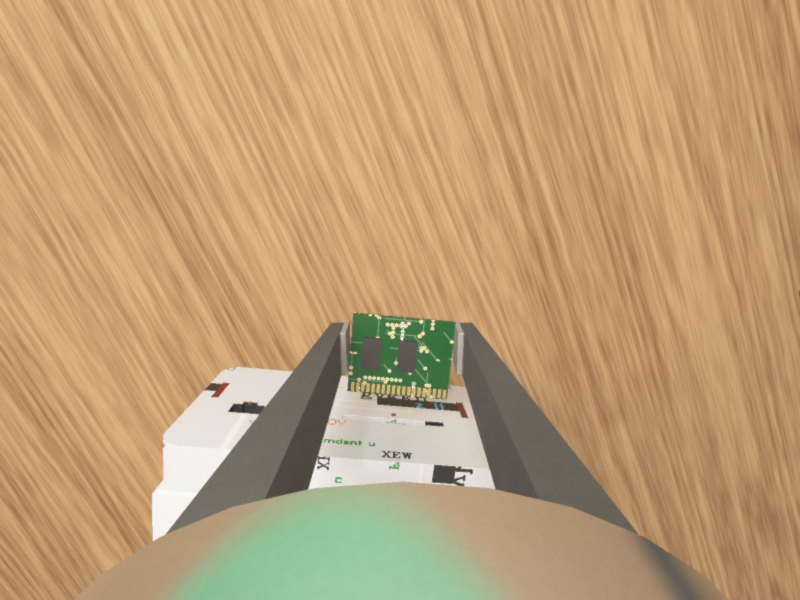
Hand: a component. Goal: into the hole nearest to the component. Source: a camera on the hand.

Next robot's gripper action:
Tilt the component's rear end 3° towards the camera, pivoting on its leading end. Turn it 3° counterclockwise, as seen from its rear end. Then push it straight in.
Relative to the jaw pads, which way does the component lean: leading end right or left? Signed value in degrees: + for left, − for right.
5
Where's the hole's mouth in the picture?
[393, 420]
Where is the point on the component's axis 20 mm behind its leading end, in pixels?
[401, 345]
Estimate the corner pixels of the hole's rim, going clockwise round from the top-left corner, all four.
[342, 414], [443, 422], [444, 426], [342, 418]
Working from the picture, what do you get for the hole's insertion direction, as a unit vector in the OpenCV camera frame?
[-0.11, 0.97, 0.22]
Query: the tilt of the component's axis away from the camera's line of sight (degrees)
69
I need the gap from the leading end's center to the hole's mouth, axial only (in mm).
11.1
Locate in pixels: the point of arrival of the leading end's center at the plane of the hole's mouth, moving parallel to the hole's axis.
[394, 420]
